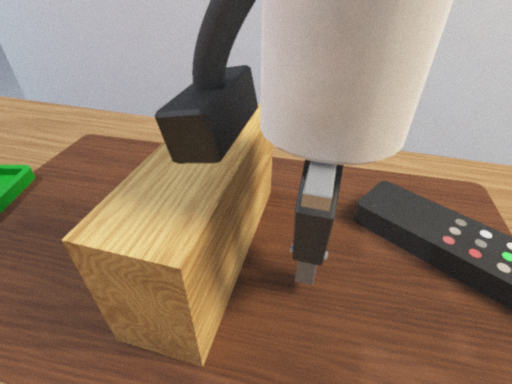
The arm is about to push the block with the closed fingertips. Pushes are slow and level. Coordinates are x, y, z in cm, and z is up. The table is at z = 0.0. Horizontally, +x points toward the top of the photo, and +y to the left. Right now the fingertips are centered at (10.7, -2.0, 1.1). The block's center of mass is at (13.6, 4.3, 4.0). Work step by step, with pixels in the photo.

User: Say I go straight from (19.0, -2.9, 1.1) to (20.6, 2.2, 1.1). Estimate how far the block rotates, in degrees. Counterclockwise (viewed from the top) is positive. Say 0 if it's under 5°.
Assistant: Center of mass: (206, 206)
Path: (303, 190) to (243, 179)
Looking along the push, its line passes 7.3 cm right of the center of mass.
Pushing on the right turns it counterclockwise.
Answer: 19
